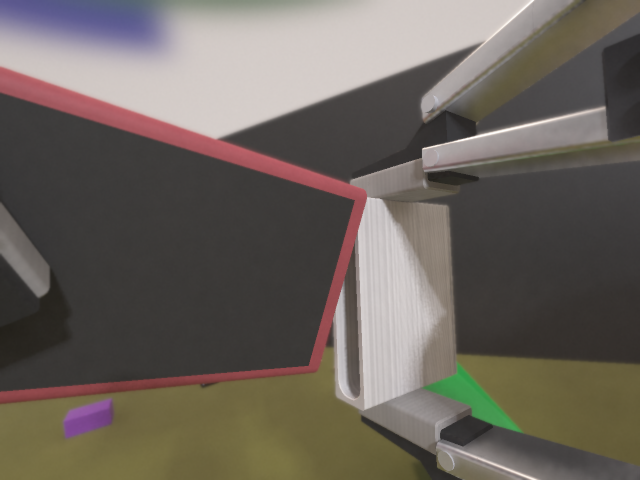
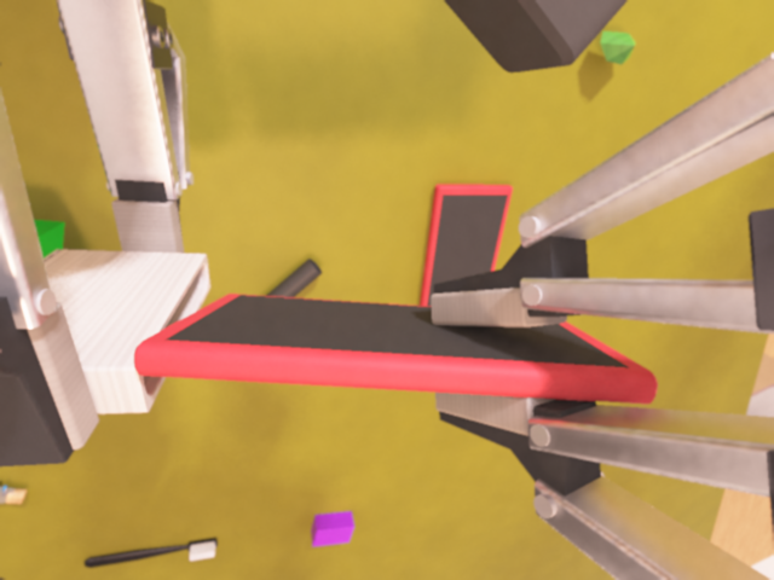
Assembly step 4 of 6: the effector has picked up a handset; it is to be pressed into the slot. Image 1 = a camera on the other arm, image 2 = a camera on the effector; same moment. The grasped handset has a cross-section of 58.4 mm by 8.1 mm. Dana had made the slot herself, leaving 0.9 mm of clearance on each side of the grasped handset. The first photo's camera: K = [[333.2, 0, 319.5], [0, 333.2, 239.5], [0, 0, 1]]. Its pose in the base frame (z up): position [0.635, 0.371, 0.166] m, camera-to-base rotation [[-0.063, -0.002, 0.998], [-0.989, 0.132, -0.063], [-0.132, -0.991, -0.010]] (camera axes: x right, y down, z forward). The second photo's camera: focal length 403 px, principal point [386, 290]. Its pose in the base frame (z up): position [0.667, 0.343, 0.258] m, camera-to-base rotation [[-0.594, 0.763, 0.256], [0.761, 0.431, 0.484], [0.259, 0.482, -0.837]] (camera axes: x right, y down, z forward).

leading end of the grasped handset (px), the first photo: [336, 281]
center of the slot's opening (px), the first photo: [345, 300]
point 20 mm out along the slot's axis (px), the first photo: [290, 307]
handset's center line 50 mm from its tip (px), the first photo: [160, 263]
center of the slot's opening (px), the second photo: [183, 317]
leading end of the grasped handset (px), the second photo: [193, 325]
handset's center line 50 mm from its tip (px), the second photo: [367, 335]
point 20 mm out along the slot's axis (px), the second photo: [252, 317]
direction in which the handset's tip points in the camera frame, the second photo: [-1.00, -0.06, -0.03]
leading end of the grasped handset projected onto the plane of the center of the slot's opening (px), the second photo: [176, 325]
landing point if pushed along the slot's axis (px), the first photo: [347, 280]

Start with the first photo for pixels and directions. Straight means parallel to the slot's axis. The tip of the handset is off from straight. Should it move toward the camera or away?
toward

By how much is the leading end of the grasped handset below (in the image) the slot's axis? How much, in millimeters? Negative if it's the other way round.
-5.9

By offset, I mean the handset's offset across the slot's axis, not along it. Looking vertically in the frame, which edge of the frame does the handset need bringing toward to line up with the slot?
The bottom edge

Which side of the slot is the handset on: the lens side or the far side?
the lens side

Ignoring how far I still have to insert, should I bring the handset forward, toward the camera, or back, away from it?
I should bring it back.

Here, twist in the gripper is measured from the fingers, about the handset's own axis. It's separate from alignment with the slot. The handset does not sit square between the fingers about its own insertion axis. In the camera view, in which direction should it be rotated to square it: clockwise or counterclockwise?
Clockwise

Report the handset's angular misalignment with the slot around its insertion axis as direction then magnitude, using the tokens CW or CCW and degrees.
CW 17

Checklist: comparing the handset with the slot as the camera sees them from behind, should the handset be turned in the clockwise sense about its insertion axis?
No

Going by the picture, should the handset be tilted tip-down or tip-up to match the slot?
tip-up

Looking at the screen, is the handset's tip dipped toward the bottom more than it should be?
Yes

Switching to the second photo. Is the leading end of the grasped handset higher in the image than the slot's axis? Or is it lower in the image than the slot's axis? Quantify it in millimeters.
lower, 2.3 mm

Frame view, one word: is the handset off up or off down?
down
